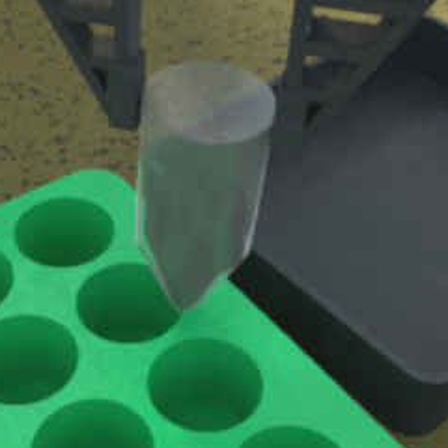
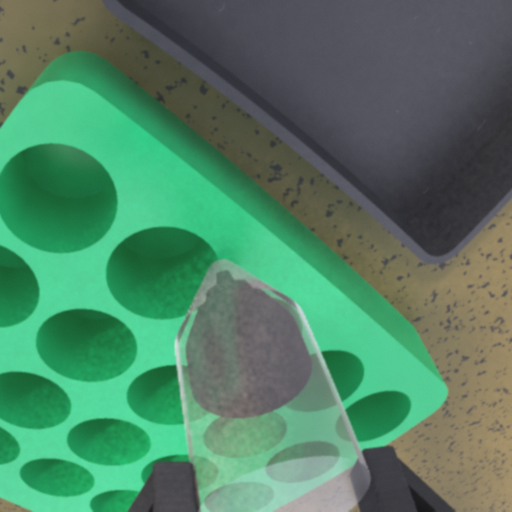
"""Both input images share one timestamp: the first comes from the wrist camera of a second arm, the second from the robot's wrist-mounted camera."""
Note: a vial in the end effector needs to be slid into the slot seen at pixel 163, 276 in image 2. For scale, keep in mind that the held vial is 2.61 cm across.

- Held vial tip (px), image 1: [184, 302]
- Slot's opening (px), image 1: [129, 301]
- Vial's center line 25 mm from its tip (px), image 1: [193, 229]
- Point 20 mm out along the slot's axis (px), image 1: [128, 243]
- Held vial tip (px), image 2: [222, 271]
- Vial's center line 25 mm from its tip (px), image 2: [243, 347]
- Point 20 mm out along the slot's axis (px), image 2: [165, 334]
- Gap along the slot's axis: 1.2 mm
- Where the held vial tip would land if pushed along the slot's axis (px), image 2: [221, 268]
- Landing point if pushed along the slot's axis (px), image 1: [184, 305]
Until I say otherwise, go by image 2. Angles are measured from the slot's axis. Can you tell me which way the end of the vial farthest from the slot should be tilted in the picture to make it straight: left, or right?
Left
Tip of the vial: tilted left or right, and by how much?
Left by 3.0°
